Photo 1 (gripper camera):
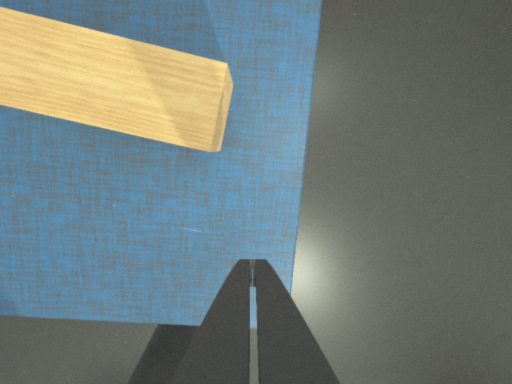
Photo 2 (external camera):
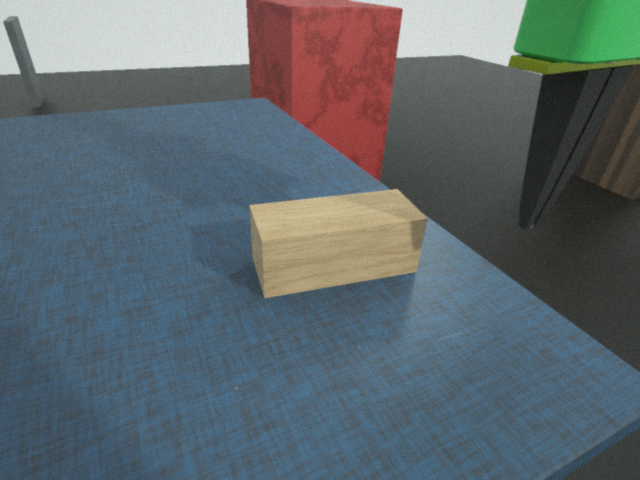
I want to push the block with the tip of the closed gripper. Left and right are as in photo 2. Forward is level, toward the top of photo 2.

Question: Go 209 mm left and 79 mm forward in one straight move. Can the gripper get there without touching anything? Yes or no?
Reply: Yes
